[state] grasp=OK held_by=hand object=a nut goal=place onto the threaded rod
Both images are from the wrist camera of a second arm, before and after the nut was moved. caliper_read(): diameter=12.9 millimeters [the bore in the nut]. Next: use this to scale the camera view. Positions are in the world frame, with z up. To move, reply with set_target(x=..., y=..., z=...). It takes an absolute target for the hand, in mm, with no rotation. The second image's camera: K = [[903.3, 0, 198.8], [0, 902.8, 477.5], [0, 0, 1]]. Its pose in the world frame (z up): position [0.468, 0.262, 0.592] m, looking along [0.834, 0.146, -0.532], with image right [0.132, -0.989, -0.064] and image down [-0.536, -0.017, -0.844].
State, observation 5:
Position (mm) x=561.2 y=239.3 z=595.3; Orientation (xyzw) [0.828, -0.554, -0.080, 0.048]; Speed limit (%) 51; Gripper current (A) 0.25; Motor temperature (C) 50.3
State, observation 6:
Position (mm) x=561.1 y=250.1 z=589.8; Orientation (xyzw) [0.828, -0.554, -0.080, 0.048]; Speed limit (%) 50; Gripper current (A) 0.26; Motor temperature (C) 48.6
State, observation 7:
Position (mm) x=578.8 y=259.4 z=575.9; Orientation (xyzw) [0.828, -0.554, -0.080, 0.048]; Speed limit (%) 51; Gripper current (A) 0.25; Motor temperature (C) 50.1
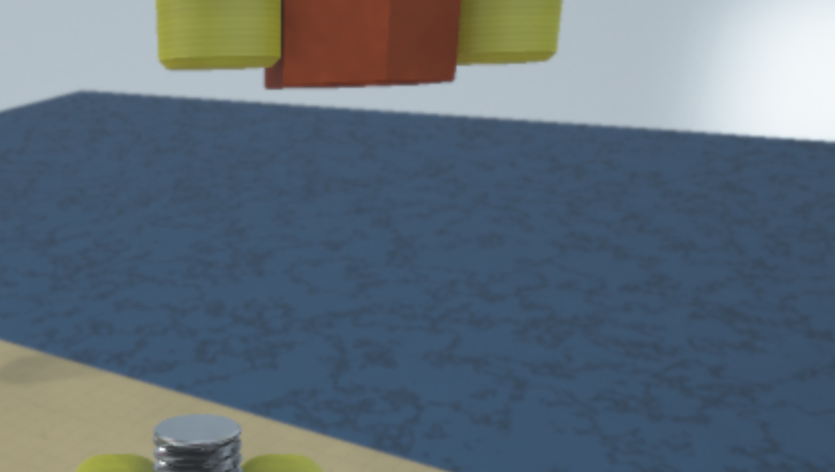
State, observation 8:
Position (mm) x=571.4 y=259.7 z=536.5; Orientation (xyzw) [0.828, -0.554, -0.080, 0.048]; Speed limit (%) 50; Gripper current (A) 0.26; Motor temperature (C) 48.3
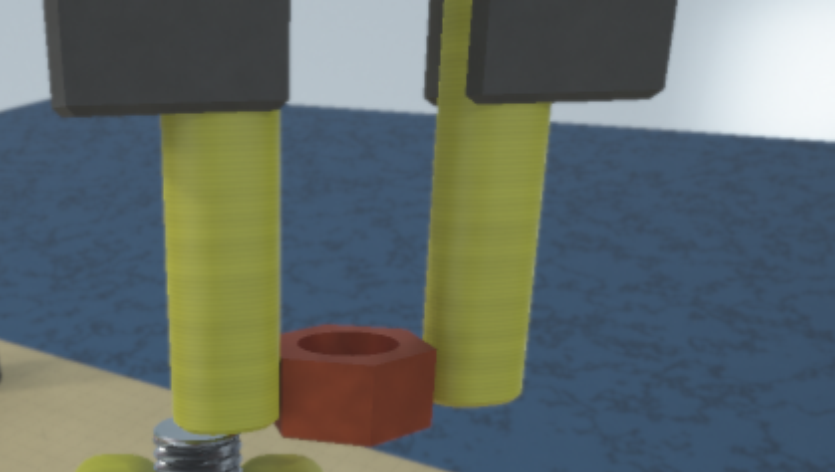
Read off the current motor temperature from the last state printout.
48.3 C

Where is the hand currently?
x=571.4 y=259.7 z=536.5

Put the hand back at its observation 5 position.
set_target(x=561.2, y=239.3, z=595.3)
